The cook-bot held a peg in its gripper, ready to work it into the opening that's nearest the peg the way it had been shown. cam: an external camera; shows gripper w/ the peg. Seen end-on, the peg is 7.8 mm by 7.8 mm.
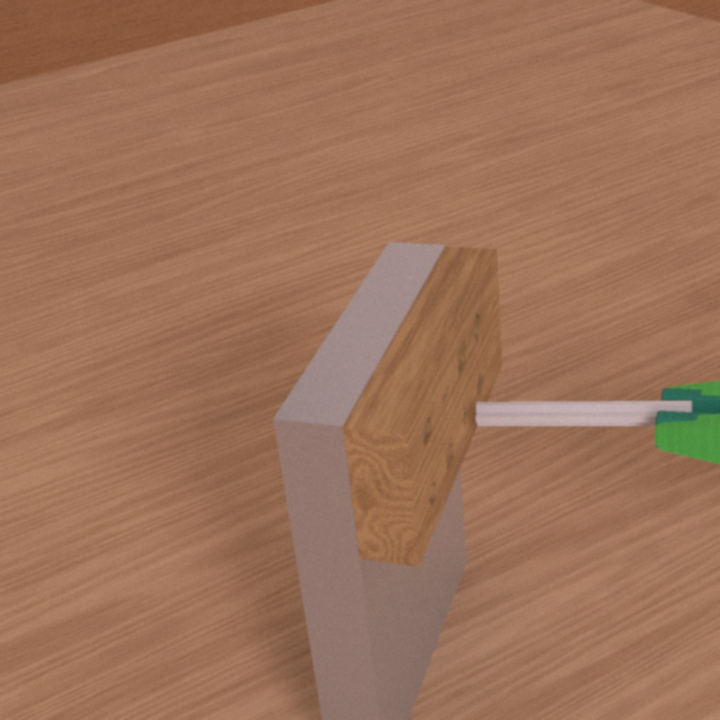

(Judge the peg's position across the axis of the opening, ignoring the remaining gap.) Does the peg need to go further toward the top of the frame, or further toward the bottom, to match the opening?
Further toward the bottom
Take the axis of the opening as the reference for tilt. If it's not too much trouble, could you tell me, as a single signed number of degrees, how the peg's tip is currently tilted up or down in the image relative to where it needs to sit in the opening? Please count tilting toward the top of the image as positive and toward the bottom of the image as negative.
-6°
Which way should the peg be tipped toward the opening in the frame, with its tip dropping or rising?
rising
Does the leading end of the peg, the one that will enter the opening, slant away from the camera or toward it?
toward
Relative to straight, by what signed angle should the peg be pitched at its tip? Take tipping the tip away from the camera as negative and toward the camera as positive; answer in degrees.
-7°
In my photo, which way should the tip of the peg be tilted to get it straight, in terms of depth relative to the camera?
Away from the camera
